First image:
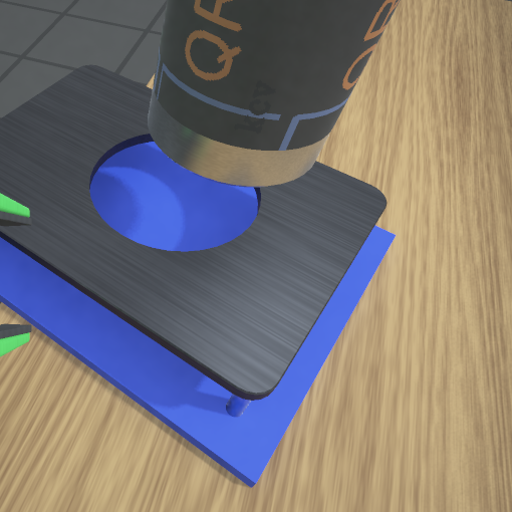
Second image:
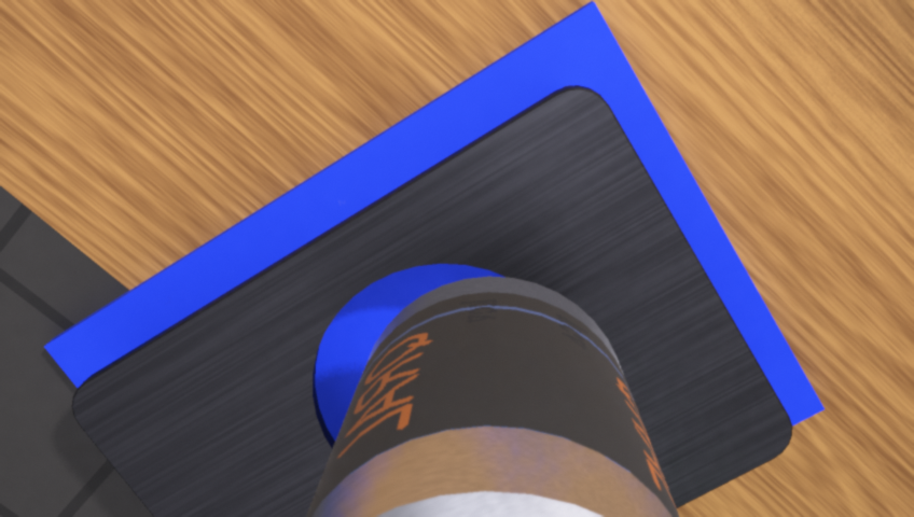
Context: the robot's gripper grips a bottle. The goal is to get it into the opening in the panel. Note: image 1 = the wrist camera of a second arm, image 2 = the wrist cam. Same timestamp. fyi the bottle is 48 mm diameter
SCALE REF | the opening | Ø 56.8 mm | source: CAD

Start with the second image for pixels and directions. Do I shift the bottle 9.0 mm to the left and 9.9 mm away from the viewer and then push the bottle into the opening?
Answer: Not yet. Tilt the bottle's rear end 5 degrees away from the viewer, pivoting on its leading end. Then make that move, and slide it straight in.
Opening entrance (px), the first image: (174, 185)
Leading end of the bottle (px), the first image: (229, 136)
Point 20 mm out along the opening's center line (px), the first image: (183, 135)
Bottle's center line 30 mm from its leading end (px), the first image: (266, 27)
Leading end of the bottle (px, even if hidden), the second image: (492, 400)
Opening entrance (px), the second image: (446, 391)
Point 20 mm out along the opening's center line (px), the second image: (443, 437)
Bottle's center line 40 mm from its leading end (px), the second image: (492, 505)
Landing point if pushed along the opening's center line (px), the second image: (490, 349)
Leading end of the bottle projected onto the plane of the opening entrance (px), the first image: (213, 196)
